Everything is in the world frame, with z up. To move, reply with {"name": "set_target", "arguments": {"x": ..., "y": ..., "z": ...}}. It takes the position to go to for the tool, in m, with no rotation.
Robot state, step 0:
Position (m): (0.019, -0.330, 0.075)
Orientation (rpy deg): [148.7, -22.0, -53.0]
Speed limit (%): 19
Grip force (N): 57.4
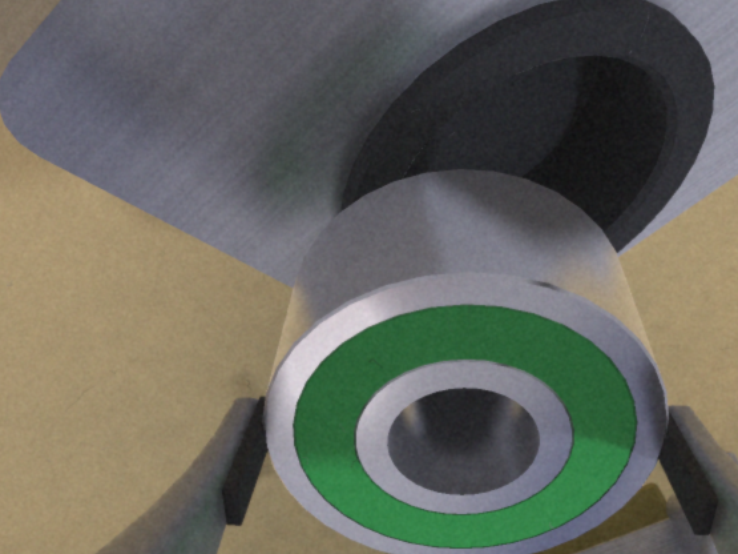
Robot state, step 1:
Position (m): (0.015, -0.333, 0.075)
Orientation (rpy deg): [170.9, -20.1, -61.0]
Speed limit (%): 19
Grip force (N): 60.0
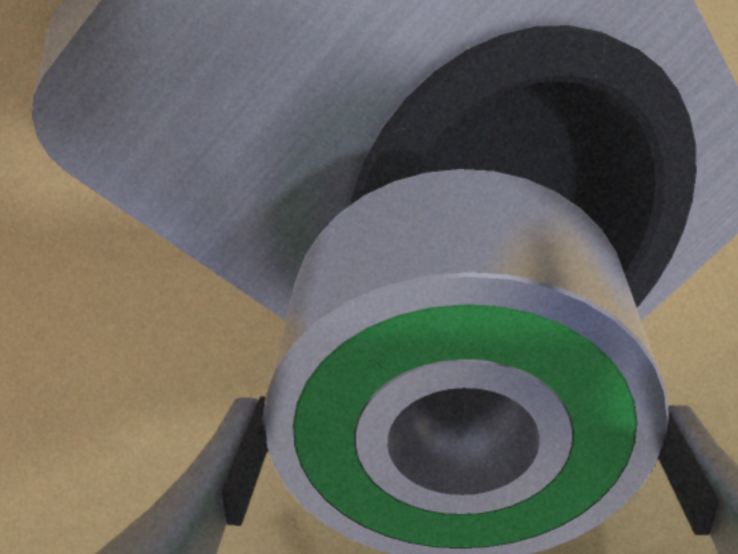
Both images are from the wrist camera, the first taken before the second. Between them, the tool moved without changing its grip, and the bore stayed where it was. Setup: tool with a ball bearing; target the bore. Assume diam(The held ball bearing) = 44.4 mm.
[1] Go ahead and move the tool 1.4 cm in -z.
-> {"name": "set_target", "arguments": {"x": 0.015, "y": -0.333, "z": 0.061}}

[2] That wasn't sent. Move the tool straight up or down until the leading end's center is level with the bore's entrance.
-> {"name": "set_target", "arguments": {"x": 0.015, "y": -0.333, "z": 0.057}}
